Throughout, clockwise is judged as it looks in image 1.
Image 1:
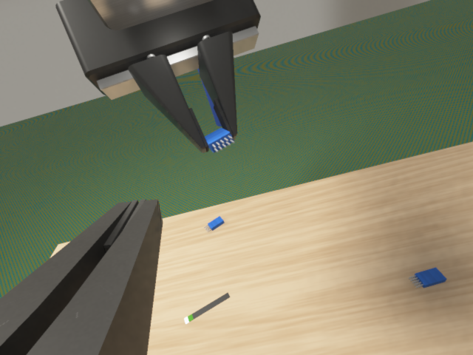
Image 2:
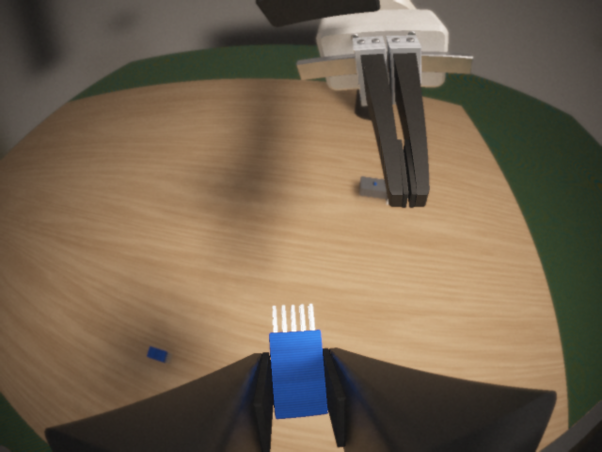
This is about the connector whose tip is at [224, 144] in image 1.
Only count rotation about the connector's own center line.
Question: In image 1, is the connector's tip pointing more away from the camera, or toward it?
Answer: toward
